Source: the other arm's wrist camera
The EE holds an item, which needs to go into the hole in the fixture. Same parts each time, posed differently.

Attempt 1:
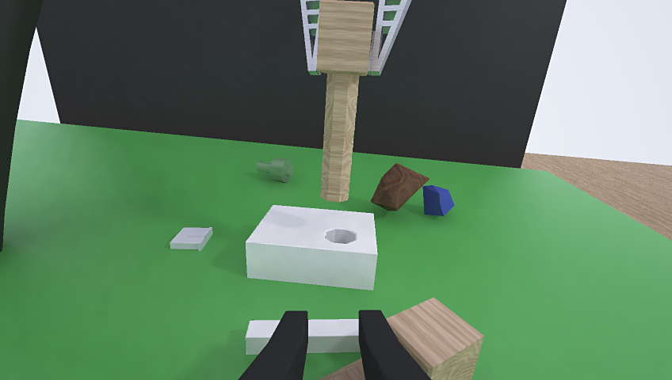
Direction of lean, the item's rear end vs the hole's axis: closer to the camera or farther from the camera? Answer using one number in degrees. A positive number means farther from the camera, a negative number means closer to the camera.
0
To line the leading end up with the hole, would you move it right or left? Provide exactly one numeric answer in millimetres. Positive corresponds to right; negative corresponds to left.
5.3
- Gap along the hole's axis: 25.4 mm

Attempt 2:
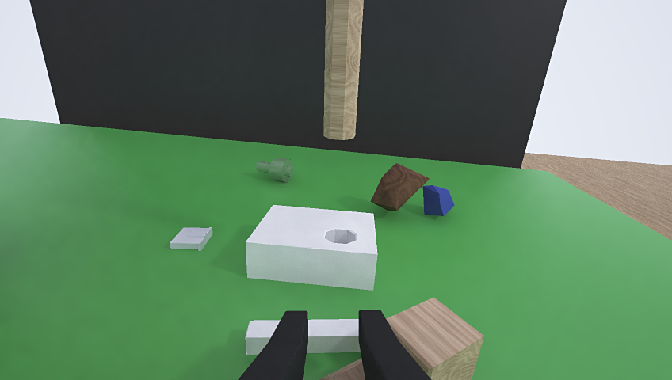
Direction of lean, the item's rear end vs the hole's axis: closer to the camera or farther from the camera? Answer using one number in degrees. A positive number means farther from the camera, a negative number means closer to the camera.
-5
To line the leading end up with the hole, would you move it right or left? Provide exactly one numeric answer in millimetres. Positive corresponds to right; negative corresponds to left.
4.5
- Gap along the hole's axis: 64.0 mm
